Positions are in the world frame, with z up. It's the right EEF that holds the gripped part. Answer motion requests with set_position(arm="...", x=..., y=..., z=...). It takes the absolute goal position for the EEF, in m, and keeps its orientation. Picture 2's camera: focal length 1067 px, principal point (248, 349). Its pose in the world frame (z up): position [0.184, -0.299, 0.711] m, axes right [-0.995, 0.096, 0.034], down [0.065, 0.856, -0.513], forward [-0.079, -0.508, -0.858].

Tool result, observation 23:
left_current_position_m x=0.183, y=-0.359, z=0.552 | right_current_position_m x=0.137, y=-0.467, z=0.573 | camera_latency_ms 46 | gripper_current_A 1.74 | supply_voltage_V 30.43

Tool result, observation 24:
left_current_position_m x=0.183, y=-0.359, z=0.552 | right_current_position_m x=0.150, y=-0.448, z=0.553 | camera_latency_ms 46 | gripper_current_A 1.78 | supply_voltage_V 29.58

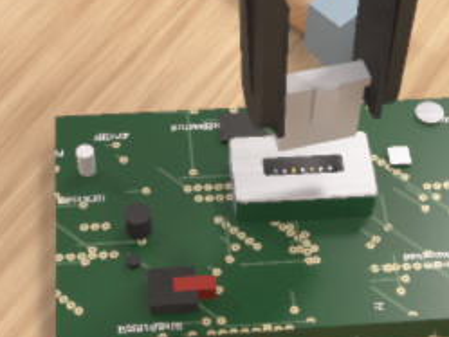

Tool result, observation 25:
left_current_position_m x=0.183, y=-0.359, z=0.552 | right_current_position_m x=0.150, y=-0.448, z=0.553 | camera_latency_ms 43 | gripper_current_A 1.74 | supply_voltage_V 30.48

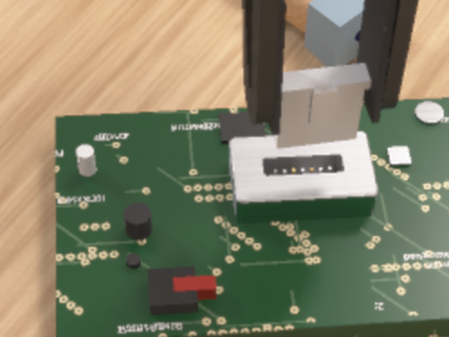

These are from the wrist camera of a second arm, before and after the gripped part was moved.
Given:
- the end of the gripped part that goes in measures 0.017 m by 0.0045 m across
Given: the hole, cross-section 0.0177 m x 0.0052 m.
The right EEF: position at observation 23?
x=0.137, y=-0.467, z=0.573
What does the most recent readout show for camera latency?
43 ms
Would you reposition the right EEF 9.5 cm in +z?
set_position(arm="right", x=0.150, y=-0.448, z=0.648)
